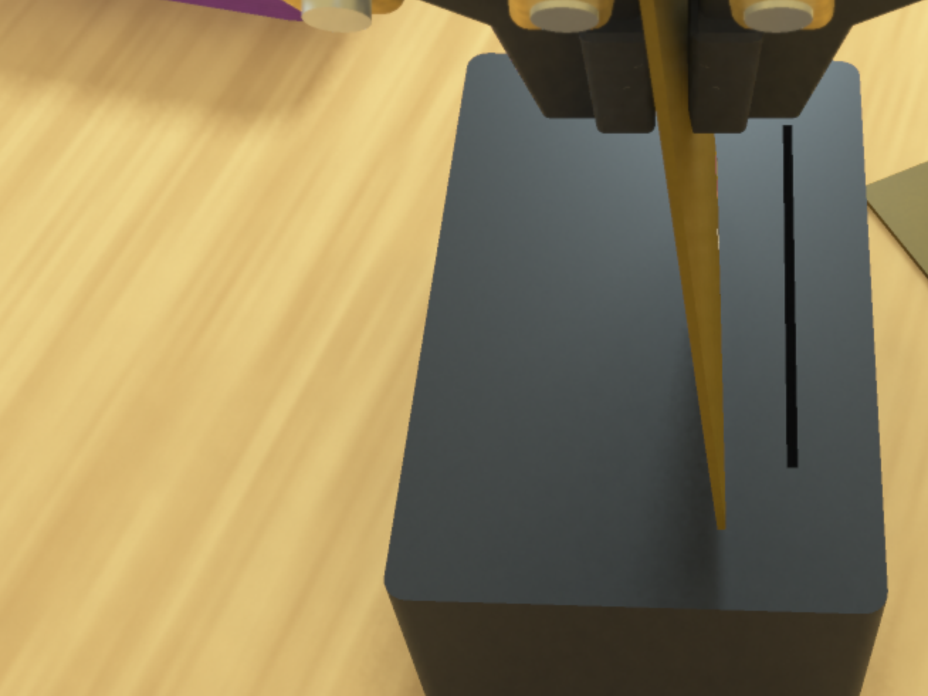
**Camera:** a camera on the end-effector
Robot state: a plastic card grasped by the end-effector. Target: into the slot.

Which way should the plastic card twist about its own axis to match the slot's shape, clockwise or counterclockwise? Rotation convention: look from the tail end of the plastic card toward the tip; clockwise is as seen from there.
clockwise

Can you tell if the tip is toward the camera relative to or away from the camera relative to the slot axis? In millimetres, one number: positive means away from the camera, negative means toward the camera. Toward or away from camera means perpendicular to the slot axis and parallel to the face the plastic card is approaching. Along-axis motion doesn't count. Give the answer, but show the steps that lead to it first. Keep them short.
Tip at [717, 330], slot at [789, 282]
Gap along the axis ≈ 4.0 mm
Pushed straight in, it lands at [716, 352]
Its miss has a component of 75.2 px toward the camera
Scale that way ≈ 6.47 px/mm
Offset = 75.2 / 6.47 = 11.6 mm
Answer: -11.6

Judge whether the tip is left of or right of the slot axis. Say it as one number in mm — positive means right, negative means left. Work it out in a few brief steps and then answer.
Tip at [717, 330], slot at [789, 282]
Gap along the axis ≈ 4.0 mm
Pushed straight in, it lands at [716, 352]
Its miss has a component of 67.4 px left
Scale that way ≈ 8.36 px/mm
Offset = 67.4 / 8.36 = 8.1 mm
Answer: -8.1
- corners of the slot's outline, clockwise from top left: [782, 130], [792, 130], [798, 460], [786, 459]
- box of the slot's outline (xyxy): [782, 130, 798, 460]
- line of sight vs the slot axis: 42°
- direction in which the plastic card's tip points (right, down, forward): [0.10, 0.52, 0.85]
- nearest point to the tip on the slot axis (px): [792, 259]
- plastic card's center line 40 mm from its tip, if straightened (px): [730, 45]
